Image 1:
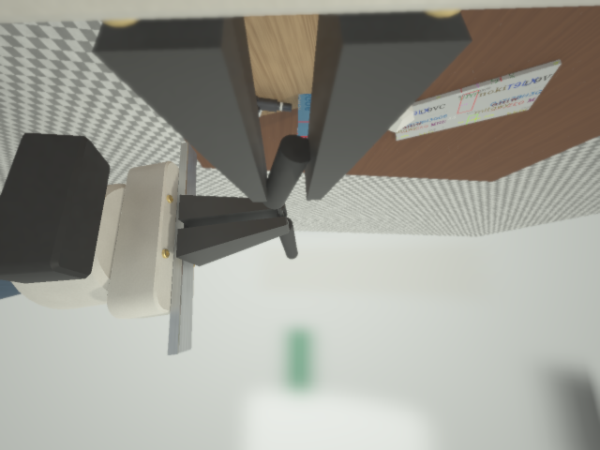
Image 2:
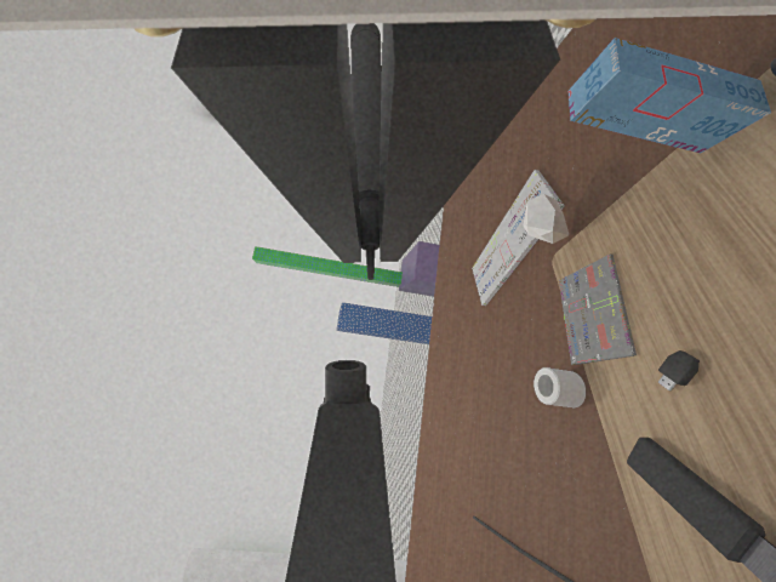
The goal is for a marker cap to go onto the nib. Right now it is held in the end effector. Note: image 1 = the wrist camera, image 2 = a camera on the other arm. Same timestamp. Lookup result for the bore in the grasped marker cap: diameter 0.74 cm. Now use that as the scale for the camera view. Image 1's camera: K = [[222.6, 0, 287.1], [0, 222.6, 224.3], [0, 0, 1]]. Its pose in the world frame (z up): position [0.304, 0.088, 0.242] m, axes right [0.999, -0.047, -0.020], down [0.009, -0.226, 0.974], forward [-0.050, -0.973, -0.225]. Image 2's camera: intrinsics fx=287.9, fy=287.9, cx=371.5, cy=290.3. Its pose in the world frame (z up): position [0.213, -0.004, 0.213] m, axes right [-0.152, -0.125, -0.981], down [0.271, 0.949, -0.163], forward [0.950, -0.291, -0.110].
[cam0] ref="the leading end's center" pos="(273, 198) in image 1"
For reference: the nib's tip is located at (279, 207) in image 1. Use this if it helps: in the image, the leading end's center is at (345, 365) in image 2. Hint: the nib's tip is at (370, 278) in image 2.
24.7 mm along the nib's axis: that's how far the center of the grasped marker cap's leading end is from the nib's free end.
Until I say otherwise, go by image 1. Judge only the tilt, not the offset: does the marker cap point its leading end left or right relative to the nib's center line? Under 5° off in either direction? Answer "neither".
left
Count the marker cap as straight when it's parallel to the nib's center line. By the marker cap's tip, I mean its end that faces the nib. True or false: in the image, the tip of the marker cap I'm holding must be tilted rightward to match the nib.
True
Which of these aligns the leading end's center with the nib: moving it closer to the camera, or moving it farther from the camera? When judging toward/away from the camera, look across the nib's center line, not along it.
farther
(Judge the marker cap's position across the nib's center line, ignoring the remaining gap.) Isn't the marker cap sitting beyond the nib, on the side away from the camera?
No
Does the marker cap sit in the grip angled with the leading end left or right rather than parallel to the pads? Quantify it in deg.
left, 16.7°
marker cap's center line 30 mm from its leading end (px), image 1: (293, 155)
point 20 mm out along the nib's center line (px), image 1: (274, 189)
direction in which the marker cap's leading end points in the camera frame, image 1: [-0.28, 0.36, 0.89]
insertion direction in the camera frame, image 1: [0.08, 0.36, 0.93]
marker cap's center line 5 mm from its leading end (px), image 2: (345, 383)
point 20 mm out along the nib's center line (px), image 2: (372, 347)
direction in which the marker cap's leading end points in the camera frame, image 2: [0.01, -1.00, -0.05]
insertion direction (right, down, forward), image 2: [-0.02, -0.95, 0.31]
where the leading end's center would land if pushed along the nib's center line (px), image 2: (346, 278)
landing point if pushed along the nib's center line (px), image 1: (279, 219)
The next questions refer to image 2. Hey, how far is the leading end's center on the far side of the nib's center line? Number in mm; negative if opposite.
-0.4
